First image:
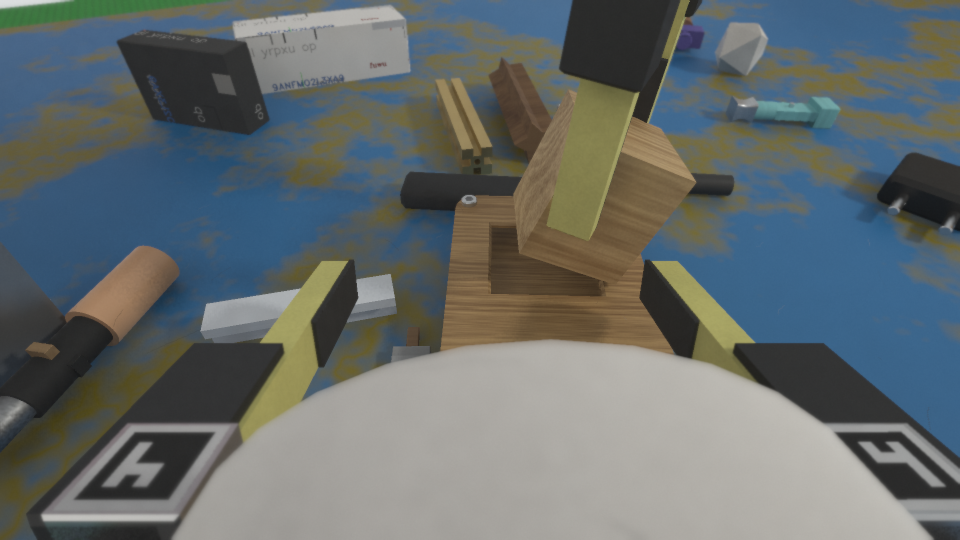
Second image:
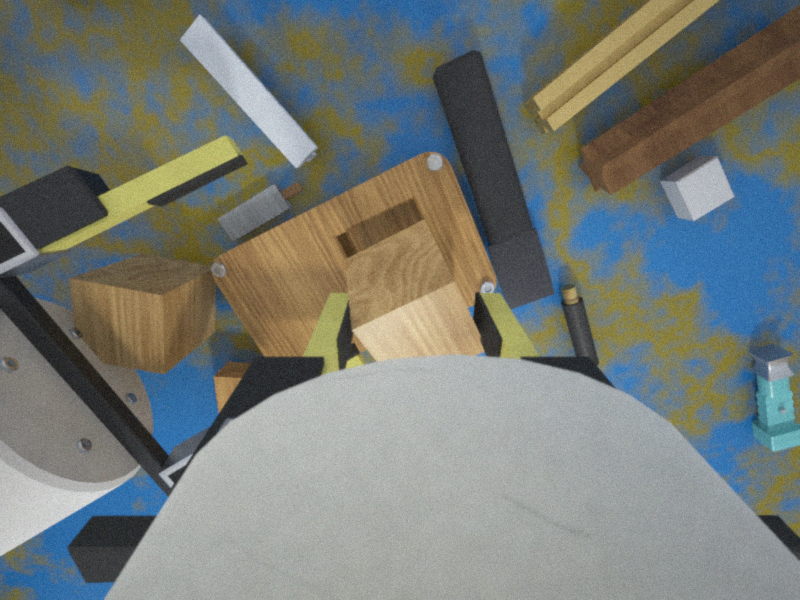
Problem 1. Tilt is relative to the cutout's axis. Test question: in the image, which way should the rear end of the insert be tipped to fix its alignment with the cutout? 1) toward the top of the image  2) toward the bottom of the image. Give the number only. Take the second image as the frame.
1
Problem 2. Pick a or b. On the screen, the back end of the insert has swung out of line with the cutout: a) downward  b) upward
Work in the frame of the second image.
a
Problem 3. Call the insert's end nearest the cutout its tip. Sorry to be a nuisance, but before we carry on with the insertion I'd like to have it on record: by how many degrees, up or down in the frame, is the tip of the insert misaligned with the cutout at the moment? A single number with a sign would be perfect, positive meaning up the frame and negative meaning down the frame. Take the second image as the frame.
+18°
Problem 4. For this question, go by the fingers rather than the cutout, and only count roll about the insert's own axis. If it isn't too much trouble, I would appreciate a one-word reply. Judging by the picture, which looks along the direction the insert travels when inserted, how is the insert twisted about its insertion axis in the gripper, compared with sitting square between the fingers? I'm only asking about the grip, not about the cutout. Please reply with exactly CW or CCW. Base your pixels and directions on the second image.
CCW
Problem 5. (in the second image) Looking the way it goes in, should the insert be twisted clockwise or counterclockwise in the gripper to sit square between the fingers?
It should be twisted clockwise in the gripper.
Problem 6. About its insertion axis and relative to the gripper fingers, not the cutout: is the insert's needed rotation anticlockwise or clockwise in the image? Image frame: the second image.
clockwise
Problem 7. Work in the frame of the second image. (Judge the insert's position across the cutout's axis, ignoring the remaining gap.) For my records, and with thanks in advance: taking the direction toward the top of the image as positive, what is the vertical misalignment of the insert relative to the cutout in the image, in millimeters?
-4.6 mm
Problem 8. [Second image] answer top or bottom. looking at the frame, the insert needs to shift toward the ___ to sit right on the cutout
top
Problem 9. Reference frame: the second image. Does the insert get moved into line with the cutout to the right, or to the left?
left
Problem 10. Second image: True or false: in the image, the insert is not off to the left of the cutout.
True
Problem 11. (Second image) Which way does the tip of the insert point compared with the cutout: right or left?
Left
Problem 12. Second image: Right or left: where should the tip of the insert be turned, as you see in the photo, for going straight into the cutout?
right
